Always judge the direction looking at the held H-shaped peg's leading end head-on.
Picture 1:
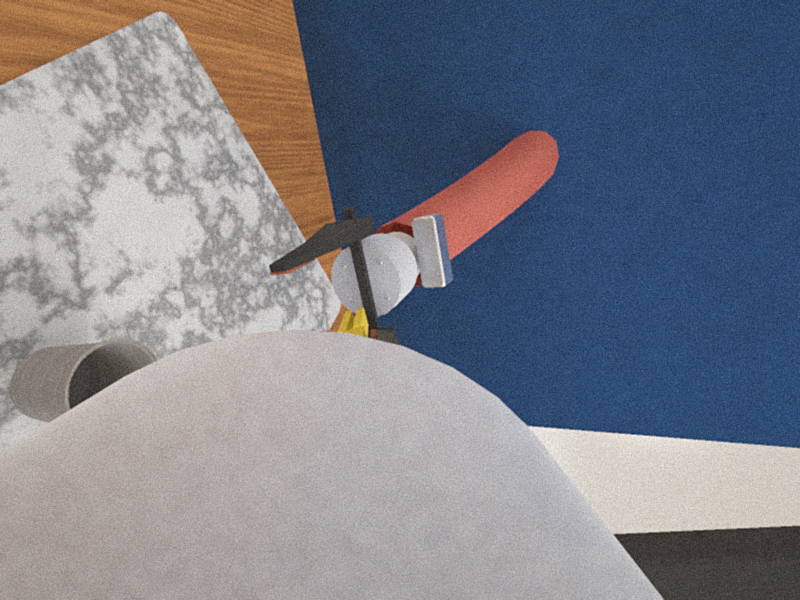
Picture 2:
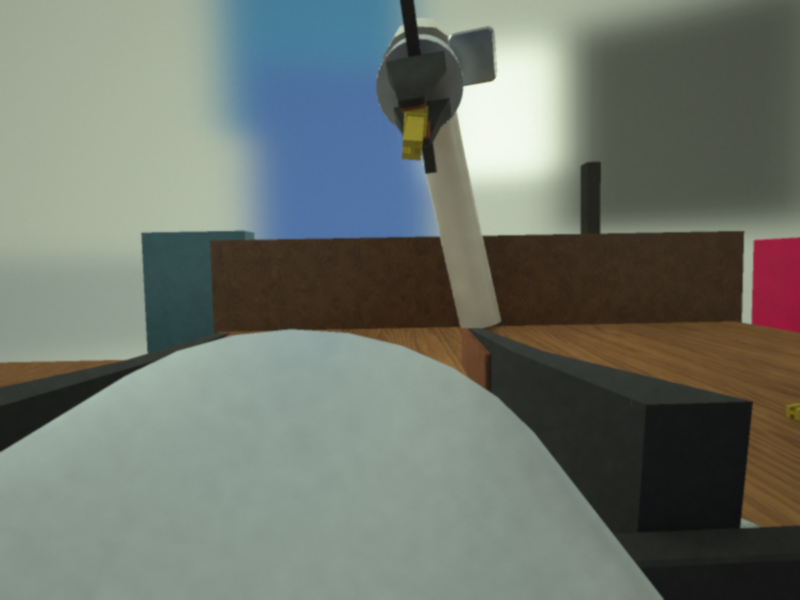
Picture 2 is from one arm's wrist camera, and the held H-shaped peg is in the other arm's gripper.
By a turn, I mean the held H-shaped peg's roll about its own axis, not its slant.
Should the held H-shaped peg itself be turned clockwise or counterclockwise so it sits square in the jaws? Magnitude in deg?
counterclockwise, 14 degrees

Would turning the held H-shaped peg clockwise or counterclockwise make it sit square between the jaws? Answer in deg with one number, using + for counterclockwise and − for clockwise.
14
